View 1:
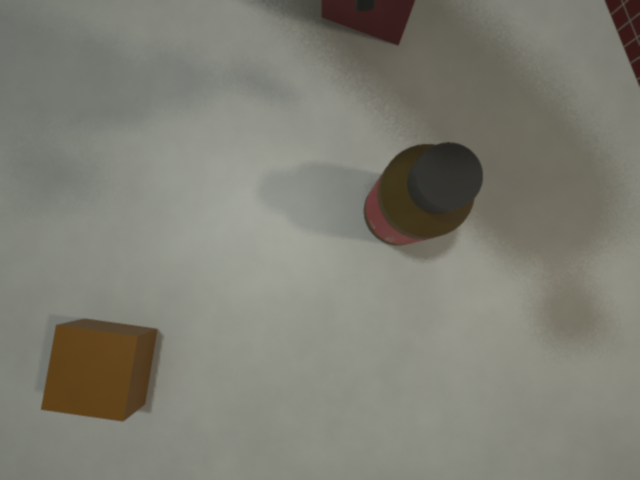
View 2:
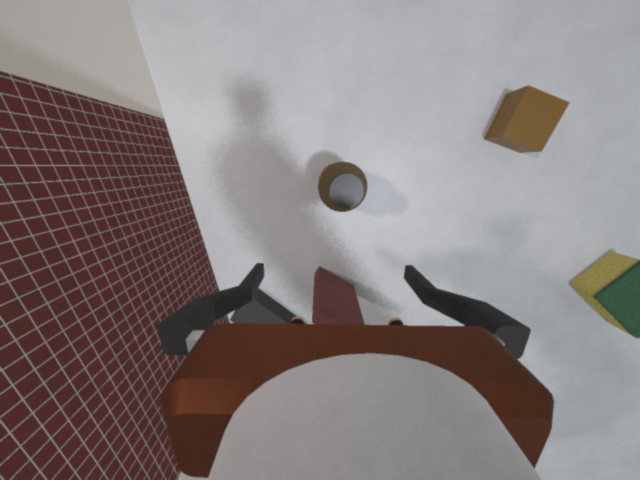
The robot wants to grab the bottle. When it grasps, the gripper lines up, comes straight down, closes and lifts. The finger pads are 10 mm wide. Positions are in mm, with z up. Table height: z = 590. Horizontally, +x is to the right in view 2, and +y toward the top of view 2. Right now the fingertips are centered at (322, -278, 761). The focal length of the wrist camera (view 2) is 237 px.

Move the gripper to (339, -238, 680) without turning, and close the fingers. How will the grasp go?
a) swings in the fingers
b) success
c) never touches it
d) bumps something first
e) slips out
b

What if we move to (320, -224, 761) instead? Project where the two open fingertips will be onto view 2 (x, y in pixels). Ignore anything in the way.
(253, 183) and (409, 185)

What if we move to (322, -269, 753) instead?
(265, 253) and (401, 255)
